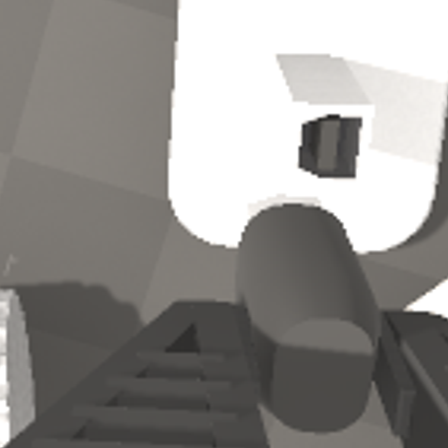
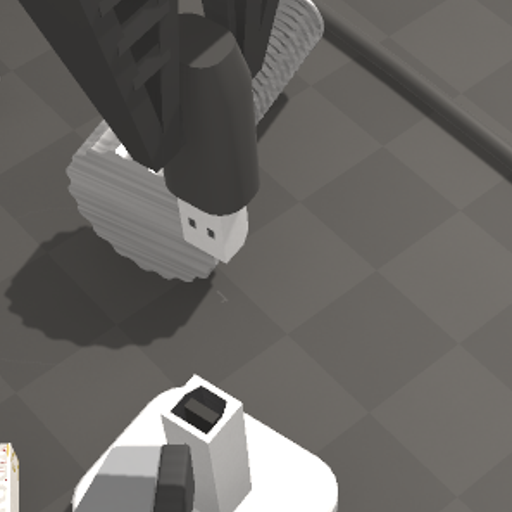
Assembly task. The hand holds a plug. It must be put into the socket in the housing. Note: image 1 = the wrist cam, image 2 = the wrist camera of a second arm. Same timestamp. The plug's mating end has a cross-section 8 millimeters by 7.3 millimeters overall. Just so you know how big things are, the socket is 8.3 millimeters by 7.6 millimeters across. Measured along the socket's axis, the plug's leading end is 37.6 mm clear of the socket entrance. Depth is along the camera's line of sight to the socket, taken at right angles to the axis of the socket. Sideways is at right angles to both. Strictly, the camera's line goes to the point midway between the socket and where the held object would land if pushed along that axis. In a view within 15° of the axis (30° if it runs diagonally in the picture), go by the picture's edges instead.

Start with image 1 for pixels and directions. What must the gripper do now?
Move the plug 8.5 mm right and 4.4 mm away from the camera. Then push it straight in.
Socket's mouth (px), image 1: [329, 146]
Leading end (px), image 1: [279, 230]
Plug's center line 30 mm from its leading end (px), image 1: [311, 339]
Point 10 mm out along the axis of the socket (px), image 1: [338, 167]
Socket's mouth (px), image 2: [201, 408]
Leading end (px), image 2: [219, 237]
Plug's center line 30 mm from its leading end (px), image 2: [200, 88]
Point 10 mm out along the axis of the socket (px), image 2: [196, 377]
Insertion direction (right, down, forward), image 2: [-0.01, 0.48, 0.88]
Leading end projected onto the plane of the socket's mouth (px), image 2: [235, 372]
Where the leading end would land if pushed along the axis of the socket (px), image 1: [254, 140]
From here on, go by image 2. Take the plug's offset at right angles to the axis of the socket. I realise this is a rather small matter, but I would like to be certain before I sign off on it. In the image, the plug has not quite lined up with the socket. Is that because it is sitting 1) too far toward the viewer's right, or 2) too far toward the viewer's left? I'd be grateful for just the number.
1
